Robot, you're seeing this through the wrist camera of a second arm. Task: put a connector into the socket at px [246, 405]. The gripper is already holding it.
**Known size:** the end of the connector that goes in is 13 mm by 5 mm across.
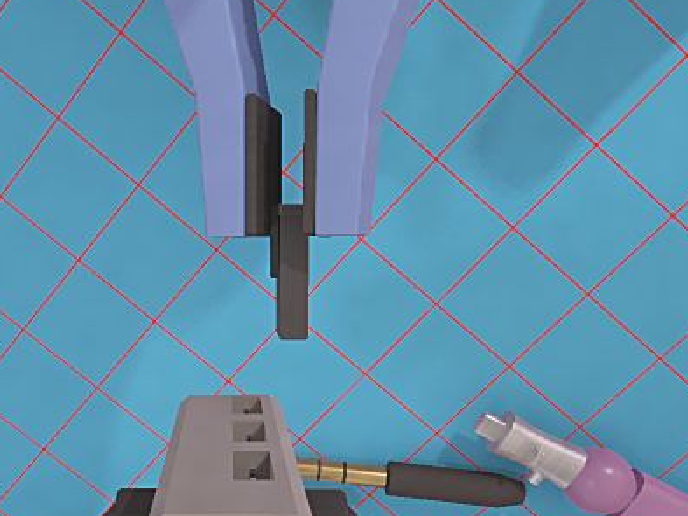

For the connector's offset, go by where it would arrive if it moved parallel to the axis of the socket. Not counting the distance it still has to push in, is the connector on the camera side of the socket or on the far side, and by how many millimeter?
On the far side, 7 mm.
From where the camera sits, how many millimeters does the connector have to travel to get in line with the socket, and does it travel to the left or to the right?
8 mm, to the left
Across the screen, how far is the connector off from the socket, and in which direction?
8 mm to the right
